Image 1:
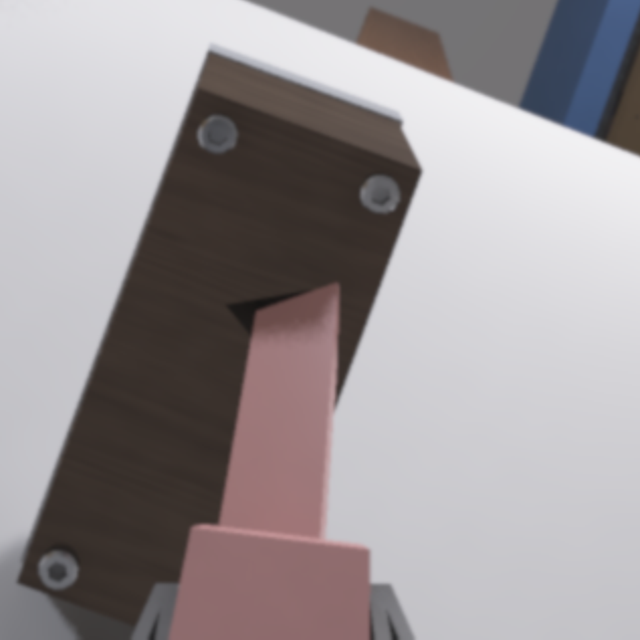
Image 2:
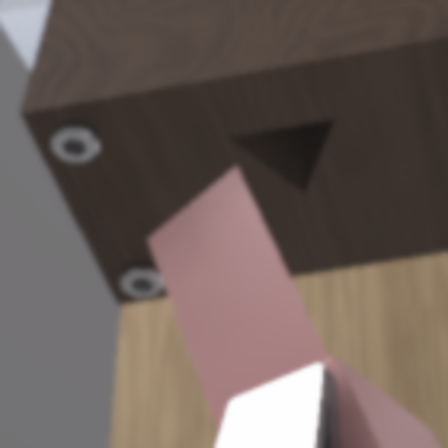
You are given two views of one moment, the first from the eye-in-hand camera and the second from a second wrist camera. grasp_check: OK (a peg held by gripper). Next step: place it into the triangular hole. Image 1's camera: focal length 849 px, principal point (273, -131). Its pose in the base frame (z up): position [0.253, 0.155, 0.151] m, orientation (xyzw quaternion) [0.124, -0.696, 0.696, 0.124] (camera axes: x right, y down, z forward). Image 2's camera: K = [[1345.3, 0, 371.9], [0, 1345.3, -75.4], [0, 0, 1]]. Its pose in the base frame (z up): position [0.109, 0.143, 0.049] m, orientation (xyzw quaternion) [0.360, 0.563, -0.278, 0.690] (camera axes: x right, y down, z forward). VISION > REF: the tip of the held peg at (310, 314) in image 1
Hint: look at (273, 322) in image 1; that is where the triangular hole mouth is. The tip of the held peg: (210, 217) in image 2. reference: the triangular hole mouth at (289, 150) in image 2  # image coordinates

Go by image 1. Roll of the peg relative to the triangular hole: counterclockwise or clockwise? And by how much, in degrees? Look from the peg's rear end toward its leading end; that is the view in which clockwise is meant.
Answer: Counterclockwise, 20 degrees
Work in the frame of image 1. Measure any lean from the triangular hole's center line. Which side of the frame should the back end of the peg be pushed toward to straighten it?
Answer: Right
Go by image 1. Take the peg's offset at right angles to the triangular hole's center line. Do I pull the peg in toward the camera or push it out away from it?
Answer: Push it out away from the camera, 7.1 mm.
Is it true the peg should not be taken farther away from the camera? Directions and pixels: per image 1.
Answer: No
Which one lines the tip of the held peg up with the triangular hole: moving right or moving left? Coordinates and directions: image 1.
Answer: Left
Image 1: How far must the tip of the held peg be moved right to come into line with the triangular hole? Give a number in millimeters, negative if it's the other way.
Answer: -5.7
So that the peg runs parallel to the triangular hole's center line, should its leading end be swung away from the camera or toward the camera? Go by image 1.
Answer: Away
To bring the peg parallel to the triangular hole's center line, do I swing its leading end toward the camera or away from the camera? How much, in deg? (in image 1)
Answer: Away, 20 degrees
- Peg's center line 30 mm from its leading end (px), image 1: (287, 537)
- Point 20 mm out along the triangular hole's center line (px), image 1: (273, 401)
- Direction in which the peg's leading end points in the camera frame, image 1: [0.13, -0.34, 0.93]
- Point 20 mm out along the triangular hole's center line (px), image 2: (284, 275)
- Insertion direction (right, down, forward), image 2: [-0.02, -0.59, 0.81]
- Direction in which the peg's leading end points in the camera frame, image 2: [-0.38, -0.48, 0.79]
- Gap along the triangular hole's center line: 11.6 mm
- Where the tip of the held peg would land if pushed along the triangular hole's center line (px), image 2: (217, 147)
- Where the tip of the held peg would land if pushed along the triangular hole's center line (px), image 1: (307, 276)
